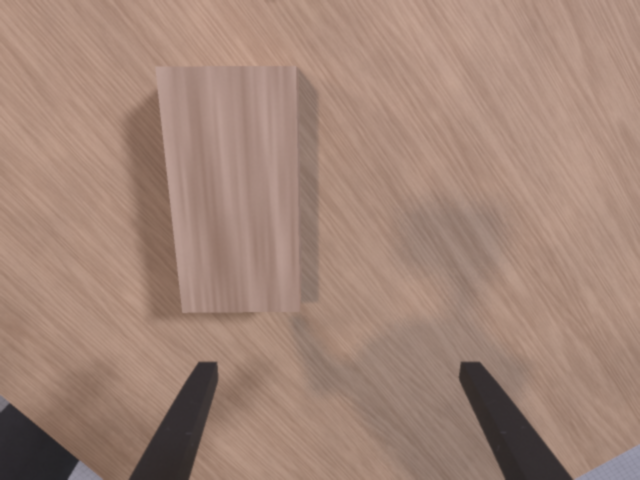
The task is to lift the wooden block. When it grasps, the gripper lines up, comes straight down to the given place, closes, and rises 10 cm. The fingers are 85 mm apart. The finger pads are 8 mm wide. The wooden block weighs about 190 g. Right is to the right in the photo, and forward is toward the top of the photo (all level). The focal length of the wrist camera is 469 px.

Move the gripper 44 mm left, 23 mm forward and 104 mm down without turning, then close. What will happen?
It's held firmly, and lifts cleanly.
